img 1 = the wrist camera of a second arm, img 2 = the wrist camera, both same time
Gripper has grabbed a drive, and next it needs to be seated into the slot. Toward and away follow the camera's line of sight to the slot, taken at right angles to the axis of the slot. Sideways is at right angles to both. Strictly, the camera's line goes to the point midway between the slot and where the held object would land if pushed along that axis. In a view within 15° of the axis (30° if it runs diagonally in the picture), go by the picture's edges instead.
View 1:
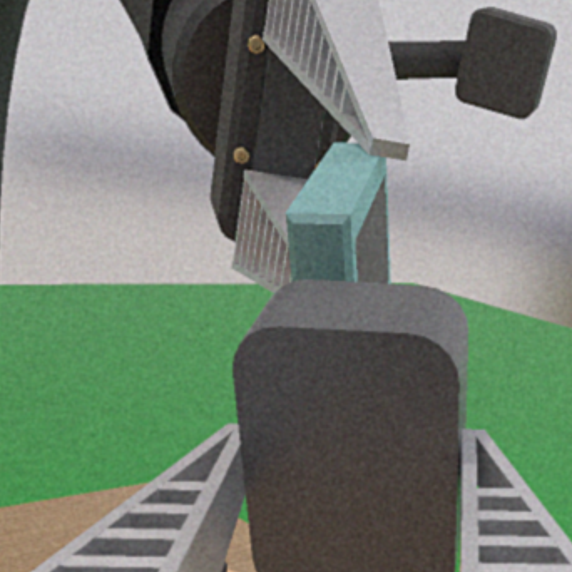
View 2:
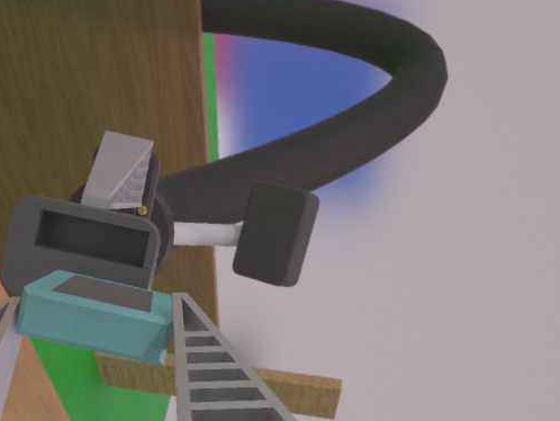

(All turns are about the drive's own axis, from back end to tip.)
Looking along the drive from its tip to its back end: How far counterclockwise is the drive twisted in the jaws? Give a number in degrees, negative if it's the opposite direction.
14.2

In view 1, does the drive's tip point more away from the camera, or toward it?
Toward

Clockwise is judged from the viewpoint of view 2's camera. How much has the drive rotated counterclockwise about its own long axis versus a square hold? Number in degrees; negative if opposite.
-14.2

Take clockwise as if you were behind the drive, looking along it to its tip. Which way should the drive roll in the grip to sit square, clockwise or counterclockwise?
Counterclockwise
